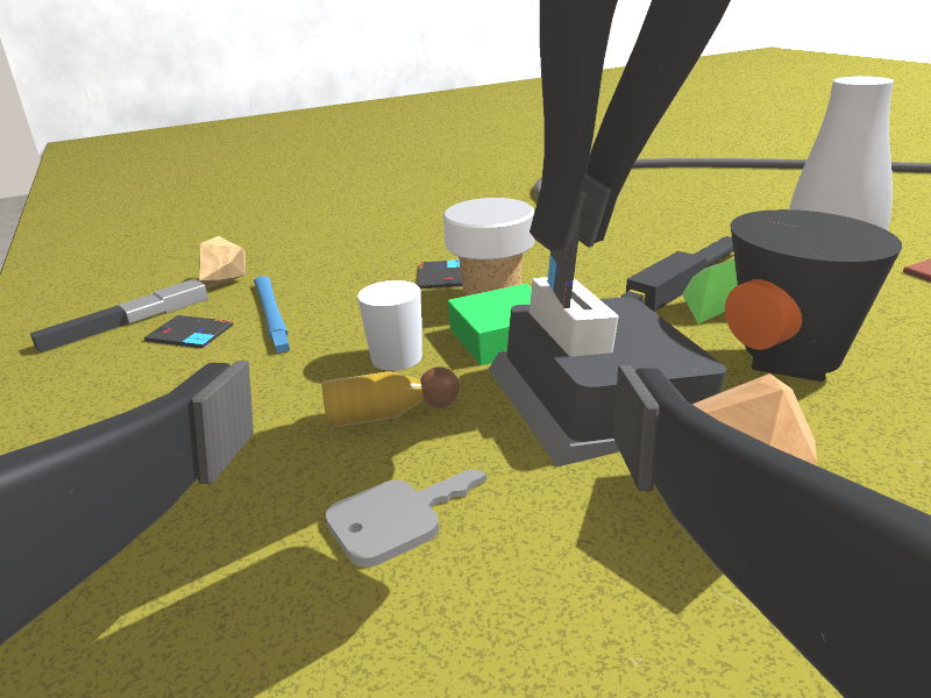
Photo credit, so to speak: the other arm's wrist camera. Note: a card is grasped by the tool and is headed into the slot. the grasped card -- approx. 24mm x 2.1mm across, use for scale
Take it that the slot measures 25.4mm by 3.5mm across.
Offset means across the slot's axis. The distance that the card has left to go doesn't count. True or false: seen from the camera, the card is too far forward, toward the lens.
True
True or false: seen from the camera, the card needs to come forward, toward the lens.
False
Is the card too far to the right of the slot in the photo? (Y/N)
N
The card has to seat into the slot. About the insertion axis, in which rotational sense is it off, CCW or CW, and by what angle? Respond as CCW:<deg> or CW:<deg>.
CW:9
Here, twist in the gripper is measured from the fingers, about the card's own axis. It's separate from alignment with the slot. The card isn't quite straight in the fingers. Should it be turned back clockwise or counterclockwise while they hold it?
It should be turned back counterclockwise, 30 degrees.
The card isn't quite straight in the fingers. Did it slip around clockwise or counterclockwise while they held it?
It slipped around clockwise, 30 degrees.
